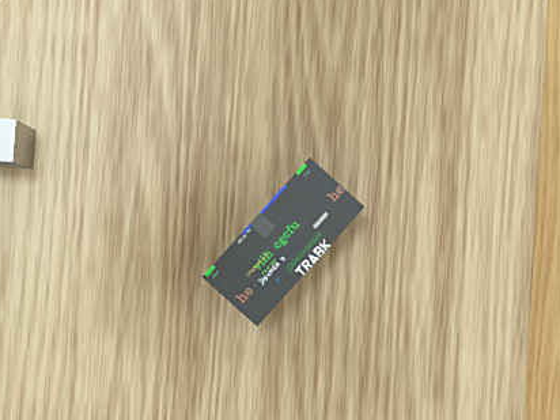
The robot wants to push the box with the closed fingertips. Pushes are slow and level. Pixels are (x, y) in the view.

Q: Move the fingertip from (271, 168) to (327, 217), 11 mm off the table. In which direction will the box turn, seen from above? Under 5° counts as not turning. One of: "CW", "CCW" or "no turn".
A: CW
